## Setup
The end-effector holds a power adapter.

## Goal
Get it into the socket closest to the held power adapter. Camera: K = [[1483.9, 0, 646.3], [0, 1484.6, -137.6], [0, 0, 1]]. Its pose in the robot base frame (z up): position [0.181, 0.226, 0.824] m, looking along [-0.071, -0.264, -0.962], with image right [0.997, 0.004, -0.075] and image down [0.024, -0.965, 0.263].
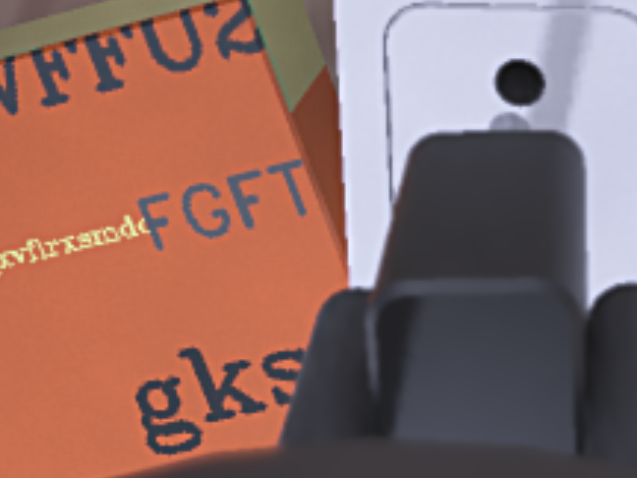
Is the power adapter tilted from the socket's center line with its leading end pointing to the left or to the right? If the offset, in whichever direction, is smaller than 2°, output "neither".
left

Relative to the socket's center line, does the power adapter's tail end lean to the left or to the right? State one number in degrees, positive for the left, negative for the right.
-6

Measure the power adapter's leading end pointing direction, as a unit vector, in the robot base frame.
[-0.10, 0.05, -0.99]

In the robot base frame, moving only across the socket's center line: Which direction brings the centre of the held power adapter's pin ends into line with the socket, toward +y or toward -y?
+y

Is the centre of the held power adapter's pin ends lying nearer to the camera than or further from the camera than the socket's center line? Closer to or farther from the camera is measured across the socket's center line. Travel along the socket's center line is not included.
further

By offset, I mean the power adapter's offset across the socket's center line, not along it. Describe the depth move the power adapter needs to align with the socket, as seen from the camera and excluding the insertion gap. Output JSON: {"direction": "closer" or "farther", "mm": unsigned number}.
{"direction": "closer", "mm": 2}

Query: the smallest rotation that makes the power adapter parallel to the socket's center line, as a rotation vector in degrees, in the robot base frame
[-3, -6, 0]

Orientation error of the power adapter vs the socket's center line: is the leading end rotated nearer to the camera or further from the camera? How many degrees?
nearer, 1°

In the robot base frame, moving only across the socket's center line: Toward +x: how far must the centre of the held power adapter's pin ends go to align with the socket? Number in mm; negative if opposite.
0

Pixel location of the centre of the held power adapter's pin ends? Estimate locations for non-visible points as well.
(512,209)

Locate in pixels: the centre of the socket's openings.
(521,163)

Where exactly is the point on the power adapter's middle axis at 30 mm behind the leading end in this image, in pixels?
(491,393)

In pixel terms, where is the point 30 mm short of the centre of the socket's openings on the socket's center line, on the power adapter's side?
(469,314)

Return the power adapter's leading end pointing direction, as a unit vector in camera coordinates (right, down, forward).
[-0.03, -0.31, 0.95]

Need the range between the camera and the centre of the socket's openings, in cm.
16.7 cm

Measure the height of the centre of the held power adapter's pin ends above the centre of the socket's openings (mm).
7 mm

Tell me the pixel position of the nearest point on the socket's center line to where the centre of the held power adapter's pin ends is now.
(511,192)

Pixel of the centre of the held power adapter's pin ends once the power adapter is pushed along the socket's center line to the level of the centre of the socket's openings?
(522,178)
